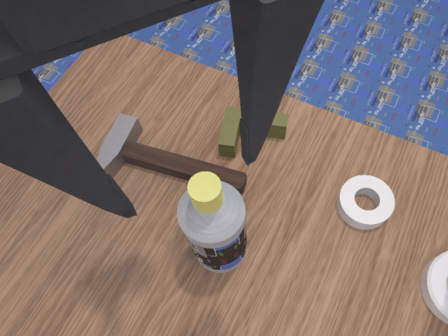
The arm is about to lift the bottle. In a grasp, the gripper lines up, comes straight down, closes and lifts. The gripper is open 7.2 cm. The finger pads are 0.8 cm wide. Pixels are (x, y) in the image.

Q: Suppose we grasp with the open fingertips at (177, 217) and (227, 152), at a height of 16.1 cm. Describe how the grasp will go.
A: It's held firmly, and lifts cleanly.
